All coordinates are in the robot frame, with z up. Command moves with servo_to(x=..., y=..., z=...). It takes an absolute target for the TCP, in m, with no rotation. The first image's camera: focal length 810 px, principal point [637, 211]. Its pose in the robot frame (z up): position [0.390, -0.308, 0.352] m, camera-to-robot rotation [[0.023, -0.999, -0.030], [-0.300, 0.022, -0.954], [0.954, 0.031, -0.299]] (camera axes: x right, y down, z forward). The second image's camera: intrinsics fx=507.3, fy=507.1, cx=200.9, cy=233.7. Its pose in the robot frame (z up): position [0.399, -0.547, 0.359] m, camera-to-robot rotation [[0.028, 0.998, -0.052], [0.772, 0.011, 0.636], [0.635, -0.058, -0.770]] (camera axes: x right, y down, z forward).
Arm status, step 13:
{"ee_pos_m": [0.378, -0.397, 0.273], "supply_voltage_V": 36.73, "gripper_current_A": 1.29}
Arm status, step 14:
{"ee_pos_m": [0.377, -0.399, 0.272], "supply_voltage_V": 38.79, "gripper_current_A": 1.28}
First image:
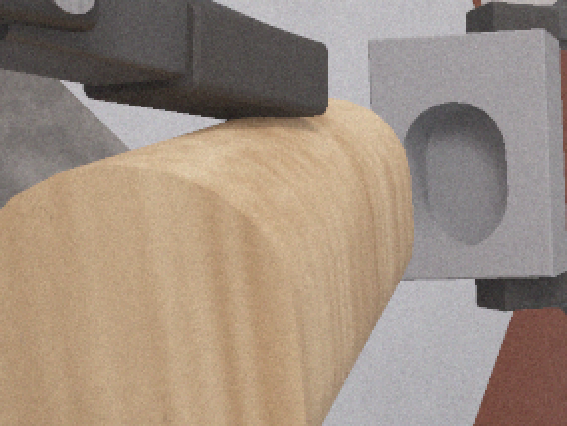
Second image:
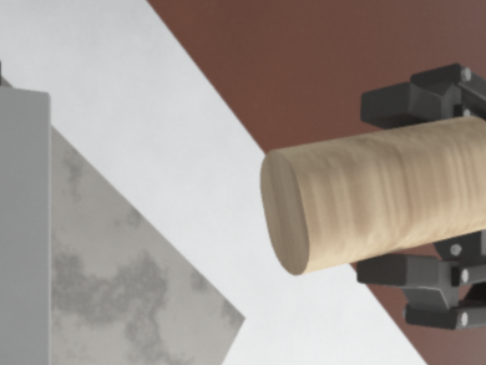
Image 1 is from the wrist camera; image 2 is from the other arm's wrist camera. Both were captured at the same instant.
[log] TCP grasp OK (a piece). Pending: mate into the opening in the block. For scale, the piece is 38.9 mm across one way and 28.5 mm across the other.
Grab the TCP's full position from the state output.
[0.377, -0.399, 0.272]
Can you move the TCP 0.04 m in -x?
servo_to(x=0.337, y=-0.399, z=0.272)
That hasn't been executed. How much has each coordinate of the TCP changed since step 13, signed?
[-0.001, -0.002, -0.001]
